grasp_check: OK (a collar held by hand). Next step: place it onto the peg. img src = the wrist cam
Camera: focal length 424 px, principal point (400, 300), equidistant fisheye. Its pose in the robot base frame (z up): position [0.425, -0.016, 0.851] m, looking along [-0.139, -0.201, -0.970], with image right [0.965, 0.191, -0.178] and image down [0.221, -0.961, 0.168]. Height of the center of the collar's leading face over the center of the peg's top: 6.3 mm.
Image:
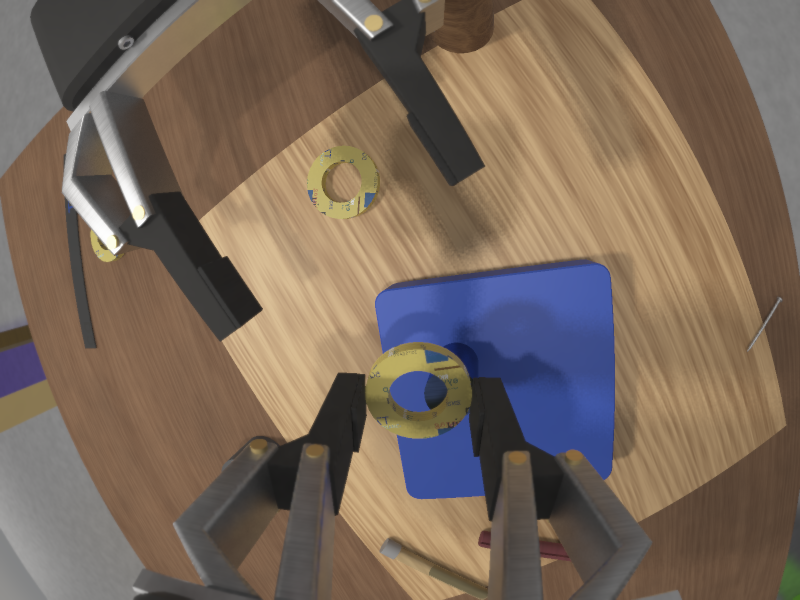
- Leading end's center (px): (418, 388)
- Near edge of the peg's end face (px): (458, 370)
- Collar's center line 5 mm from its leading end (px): (418, 395)
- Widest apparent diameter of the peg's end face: 54 px
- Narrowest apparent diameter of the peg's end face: 50 px
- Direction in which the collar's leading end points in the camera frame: [0.06, -0.34, 0.94]
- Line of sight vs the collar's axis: 32 deg
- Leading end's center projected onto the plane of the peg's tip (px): (421, 381)
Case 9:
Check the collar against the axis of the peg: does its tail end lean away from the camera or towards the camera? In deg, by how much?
Away, 9 deg
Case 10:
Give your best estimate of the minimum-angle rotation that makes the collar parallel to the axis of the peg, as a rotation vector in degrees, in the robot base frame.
[-9, -9, 0]
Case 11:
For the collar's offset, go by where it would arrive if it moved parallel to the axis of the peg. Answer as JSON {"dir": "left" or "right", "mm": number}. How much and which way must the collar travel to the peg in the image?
{"dir": "right", "mm": 12.0}
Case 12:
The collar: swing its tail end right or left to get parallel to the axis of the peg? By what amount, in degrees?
Left, 9 deg
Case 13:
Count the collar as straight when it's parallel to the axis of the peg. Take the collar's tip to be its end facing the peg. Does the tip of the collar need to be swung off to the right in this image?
Yes.
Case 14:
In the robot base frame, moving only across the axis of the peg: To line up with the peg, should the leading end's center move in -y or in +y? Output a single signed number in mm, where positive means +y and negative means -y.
-2.2
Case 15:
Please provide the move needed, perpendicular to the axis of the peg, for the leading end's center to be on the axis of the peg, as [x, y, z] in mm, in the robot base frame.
[11.9, -2.2, 0.0]
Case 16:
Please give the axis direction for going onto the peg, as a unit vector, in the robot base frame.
[0.00, 0.00, -1.00]
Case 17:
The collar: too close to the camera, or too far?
Too close
